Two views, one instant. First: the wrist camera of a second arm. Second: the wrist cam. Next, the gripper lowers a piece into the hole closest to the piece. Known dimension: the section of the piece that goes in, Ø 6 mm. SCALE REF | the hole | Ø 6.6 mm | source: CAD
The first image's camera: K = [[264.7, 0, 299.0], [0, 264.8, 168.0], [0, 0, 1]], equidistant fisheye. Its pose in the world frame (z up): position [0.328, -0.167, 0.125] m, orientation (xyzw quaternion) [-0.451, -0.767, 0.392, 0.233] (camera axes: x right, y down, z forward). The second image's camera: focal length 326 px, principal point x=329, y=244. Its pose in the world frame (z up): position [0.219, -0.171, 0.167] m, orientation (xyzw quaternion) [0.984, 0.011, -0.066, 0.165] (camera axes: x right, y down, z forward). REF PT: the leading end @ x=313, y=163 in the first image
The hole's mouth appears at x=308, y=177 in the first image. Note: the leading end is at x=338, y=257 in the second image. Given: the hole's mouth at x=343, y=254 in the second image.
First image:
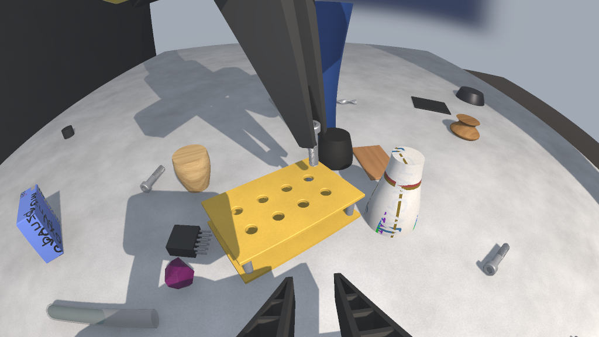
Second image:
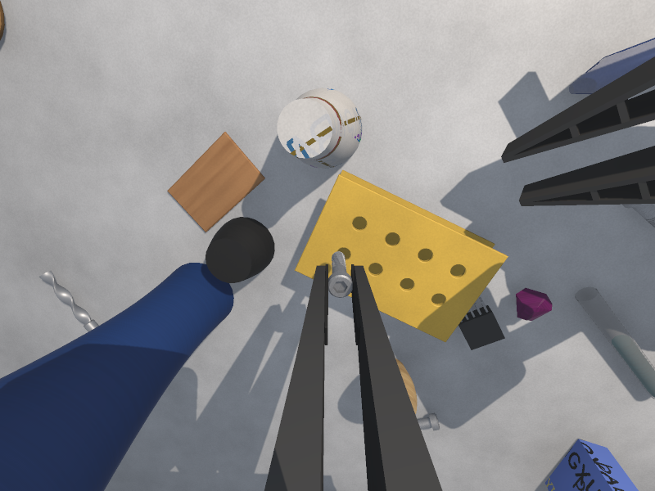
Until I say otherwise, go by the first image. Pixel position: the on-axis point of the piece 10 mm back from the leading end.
x=313, y=151

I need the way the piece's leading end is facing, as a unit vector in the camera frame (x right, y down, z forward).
[0.07, 0.74, 0.67]

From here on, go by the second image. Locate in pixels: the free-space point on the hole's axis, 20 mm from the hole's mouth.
x=339, y=271

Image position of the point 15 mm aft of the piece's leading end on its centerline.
x=339, y=271

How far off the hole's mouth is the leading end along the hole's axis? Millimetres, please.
11.3 mm

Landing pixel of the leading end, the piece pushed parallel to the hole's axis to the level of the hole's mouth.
x=340, y=248

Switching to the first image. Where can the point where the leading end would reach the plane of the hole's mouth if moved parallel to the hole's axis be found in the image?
x=313, y=178

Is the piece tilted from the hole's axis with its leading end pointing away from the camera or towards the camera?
Away

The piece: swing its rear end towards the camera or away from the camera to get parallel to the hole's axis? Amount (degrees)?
7° away

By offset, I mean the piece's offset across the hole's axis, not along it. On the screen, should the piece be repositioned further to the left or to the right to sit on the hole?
It should be repositioned further to the left.

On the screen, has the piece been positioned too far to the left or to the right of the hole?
It has been positioned too far to the right.

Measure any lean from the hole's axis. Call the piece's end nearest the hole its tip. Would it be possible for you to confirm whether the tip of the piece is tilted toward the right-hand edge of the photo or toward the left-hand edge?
It is tilted toward the right-hand edge.

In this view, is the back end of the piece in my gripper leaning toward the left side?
Yes

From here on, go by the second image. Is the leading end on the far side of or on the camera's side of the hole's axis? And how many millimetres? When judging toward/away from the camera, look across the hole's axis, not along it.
2.5 mm to the camera's side

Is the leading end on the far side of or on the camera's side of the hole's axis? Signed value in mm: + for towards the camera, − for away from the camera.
+2.5

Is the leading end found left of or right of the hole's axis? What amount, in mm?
2.0 mm left
